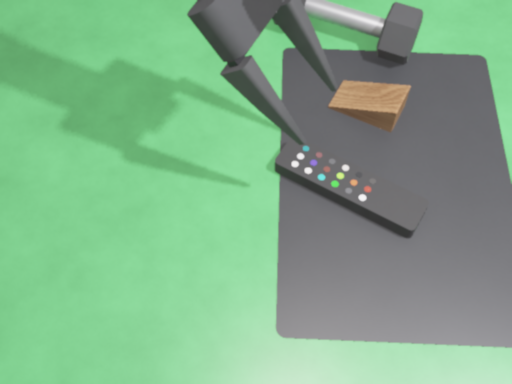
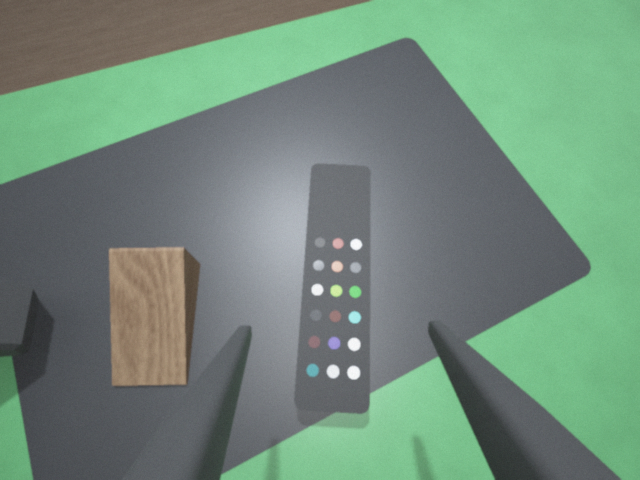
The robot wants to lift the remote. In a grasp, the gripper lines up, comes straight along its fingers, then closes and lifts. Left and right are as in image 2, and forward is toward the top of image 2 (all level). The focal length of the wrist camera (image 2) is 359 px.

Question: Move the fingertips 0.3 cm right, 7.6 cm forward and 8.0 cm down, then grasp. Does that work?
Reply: Yes.

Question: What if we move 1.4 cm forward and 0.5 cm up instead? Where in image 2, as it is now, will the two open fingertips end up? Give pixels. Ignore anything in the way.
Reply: (251, 293) and (428, 289)

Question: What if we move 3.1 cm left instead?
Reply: (173, 331) and (351, 326)

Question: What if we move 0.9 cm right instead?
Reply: (274, 331) and (451, 327)

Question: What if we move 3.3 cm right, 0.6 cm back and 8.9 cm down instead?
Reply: (327, 357) and (440, 354)

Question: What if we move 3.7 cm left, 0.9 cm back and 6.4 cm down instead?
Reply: (202, 361) and (330, 357)

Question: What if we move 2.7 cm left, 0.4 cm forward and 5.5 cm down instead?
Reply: (218, 335) and (348, 331)

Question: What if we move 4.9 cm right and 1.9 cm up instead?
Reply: (380, 324) and (579, 319)

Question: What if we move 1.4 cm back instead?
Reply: (249, 368) and (432, 363)
